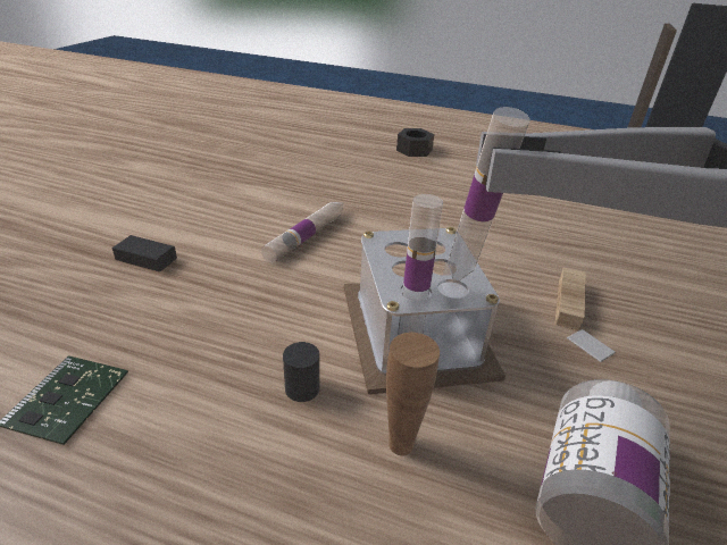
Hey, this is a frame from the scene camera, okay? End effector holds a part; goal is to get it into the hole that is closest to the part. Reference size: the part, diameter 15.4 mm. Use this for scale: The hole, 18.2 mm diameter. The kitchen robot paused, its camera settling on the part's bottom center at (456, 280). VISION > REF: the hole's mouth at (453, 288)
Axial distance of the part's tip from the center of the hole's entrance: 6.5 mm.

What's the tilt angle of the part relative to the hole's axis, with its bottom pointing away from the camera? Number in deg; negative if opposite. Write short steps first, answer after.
If it were straight, the part would be seen about 55° from end-on
It's seen about 44° from end-on
Its back end leans 55 - 44 = 11° closer to the camera, so its bottom points farther from the camera
Final answer: 11

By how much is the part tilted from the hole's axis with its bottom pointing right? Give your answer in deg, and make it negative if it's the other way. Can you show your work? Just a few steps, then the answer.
Bottom at (456, 280)
50 mm back along its center line: (478, 214)
If it were straight, that would be at (470, 201)
The difference has a component of 9.6 px right
At about 2.01 px/mm, that's 9.6 / 2.01 = 4.8 mm
Its back end leans asin(4.8 / 50) = 6° that way, so its bottom points left
Final answer: -6
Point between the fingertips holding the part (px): (484, 160)
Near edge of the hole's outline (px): (451, 297)
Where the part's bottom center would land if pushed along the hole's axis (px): (454, 289)
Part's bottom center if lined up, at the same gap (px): (454, 279)
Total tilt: 13 degrees
